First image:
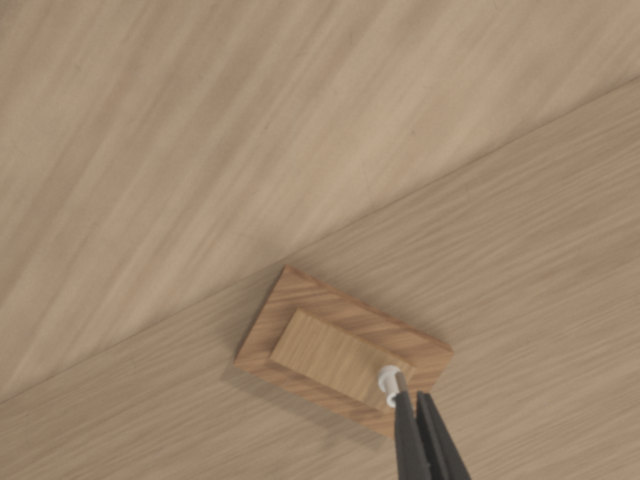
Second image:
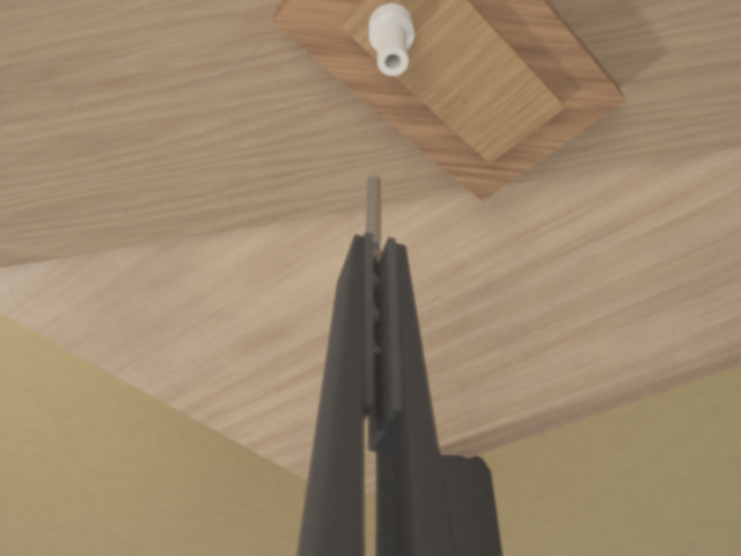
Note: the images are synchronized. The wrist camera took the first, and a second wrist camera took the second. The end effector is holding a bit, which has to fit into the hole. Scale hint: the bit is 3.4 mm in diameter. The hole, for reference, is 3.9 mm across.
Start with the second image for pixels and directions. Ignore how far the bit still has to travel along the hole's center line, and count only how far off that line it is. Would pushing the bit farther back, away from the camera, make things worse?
Yes
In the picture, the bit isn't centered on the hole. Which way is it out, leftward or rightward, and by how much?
Leftward, 5.0 mm
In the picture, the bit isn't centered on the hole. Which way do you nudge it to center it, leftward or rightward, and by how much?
Rightward, 5.0 mm
